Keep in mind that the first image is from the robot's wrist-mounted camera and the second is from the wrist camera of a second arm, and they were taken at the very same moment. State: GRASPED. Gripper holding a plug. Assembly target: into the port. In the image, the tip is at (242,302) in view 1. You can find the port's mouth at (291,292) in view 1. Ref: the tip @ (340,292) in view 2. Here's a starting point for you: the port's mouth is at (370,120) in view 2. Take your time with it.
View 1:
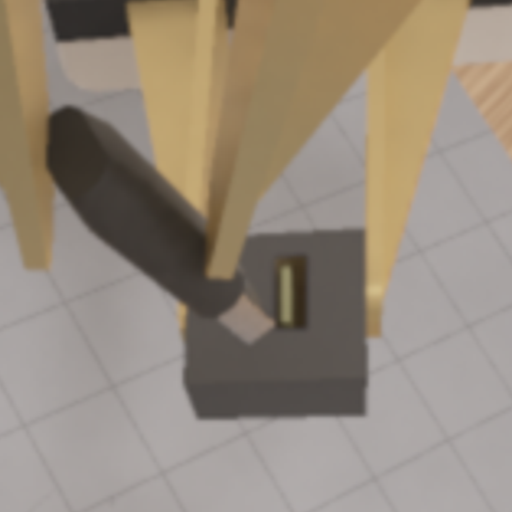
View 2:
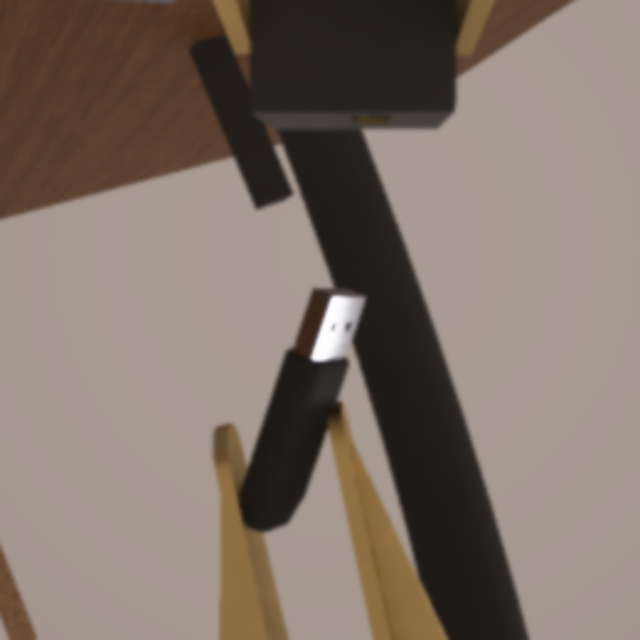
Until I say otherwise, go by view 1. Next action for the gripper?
Swing the plug's rear end 18° right, pivoting on its tip. Roll it 30° clockwise, as seen from its rear end. Shift the plug 7.4 mm right and 13.9 mm to the far side. Then slide it straight in.

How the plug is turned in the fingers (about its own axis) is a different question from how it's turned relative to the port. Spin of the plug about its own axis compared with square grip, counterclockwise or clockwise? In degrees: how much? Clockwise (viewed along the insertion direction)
Counterclockwise, 31°
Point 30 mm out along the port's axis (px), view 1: (280,198)
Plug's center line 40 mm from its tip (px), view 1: (92,170)
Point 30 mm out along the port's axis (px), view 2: (369,309)
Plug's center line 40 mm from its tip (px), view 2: (272,497)
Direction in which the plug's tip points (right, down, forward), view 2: [0.31, -0.94, -0.10]
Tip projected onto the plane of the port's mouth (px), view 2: (340,128)
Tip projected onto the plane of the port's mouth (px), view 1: (258,378)
